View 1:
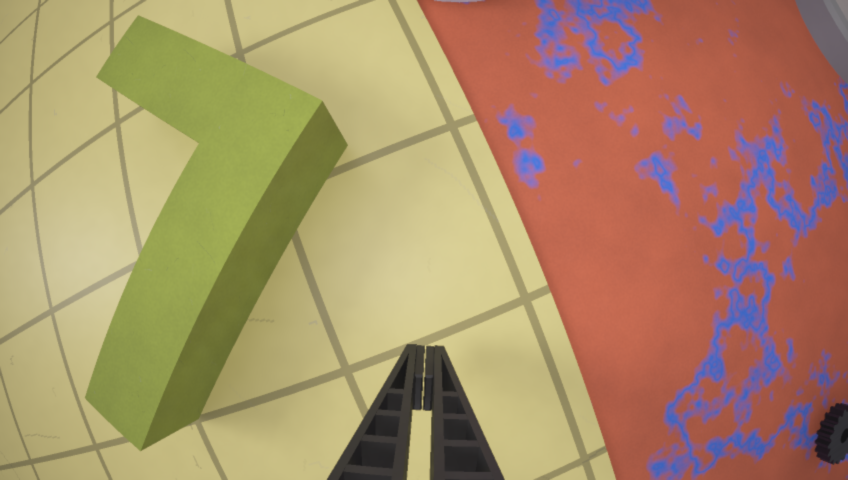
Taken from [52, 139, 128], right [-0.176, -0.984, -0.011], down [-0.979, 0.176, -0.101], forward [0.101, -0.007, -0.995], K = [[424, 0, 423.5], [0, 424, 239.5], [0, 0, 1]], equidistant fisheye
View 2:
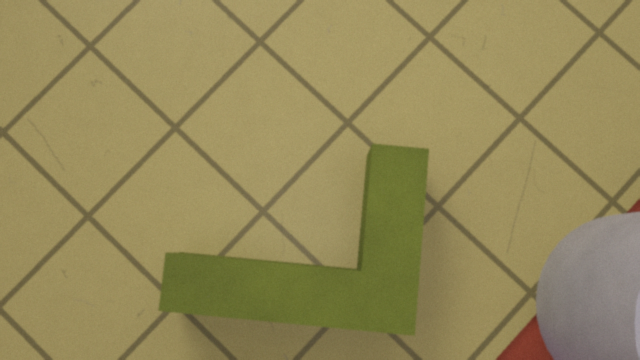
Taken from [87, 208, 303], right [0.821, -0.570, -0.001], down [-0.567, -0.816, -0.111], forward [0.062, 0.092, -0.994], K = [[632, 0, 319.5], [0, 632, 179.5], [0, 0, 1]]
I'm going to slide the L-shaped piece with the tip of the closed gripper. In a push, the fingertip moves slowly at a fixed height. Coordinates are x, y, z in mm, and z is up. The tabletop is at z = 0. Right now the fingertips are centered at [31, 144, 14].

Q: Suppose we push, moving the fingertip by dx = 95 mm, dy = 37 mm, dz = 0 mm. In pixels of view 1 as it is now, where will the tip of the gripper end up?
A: [258, 71]

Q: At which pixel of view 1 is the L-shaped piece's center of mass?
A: [199, 203]

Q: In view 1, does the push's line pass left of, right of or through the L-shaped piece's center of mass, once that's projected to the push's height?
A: Right of it

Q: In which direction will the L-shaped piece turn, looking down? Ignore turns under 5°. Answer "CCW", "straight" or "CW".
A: CCW

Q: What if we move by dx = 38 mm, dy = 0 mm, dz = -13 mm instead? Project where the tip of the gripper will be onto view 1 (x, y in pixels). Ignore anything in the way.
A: [403, 230]
